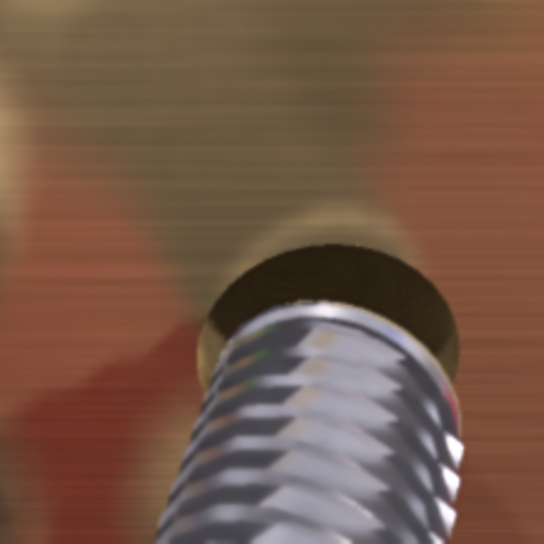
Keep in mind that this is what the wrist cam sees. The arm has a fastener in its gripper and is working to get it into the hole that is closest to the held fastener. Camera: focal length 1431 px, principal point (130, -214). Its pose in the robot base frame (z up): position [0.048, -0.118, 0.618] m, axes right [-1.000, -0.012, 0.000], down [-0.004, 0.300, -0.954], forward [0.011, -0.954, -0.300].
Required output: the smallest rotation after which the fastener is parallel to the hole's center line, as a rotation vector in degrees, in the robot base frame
[0, 0, 17]
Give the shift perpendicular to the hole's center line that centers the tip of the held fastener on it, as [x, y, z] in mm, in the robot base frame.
[0.0, 0.0, 0.1]
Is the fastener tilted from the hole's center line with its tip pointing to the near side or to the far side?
far side
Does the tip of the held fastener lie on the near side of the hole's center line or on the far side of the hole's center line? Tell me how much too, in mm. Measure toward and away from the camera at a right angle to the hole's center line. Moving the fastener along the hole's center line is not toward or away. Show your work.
Tip at (337, 402), hole at (328, 356)
Gap along the axis ≈ 3.1 mm
Pushed straight in, it lands at (328, 358)
Its miss has a component of 1.8 px to the far side
Scale that way ≈ 16.89 px/mm
Offset = 1.8 / 16.89 = 0.1 mm
Answer: 0.1 mm to the far side
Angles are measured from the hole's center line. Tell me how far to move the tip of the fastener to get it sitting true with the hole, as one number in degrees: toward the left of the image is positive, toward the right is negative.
17°
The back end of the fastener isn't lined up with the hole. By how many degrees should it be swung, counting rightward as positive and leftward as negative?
+17°
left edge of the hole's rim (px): (199, 378)
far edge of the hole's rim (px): (348, 460)
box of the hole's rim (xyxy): [198, 245, 459, 461]
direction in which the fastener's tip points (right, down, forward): [0.29, -0.28, 0.91]
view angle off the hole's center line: 40°
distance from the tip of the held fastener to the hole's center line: 0.1 mm
